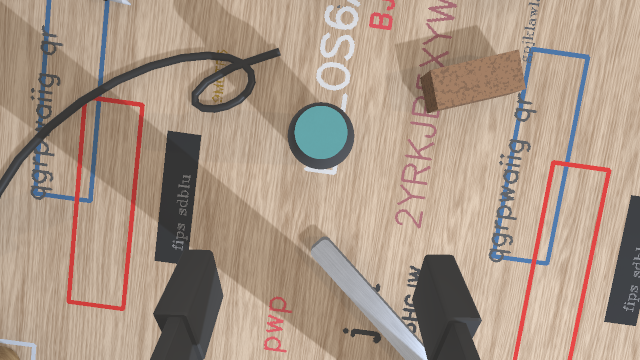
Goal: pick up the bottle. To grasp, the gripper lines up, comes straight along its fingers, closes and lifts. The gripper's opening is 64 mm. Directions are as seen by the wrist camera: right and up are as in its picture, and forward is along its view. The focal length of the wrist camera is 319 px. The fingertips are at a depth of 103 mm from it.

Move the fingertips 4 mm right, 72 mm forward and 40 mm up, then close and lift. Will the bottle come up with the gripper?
No

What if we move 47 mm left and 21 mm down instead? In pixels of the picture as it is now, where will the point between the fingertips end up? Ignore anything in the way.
[171, 342]

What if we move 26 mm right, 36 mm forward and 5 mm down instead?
[378, 263]
